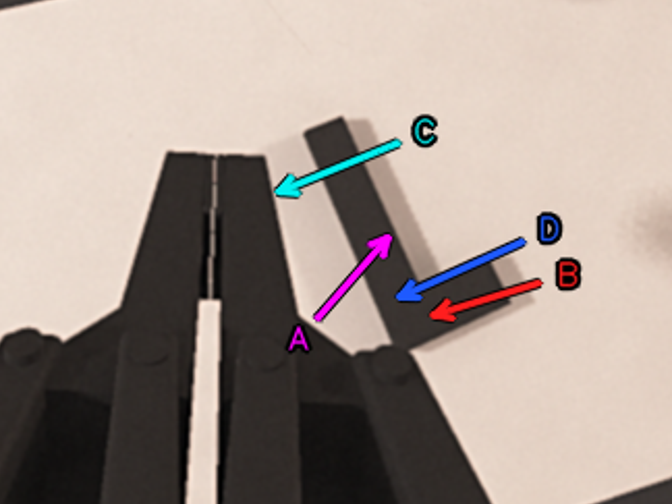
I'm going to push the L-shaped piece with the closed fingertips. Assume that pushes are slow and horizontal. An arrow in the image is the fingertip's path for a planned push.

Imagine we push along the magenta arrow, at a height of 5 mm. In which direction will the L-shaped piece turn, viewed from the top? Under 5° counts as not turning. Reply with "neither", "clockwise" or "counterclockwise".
neither
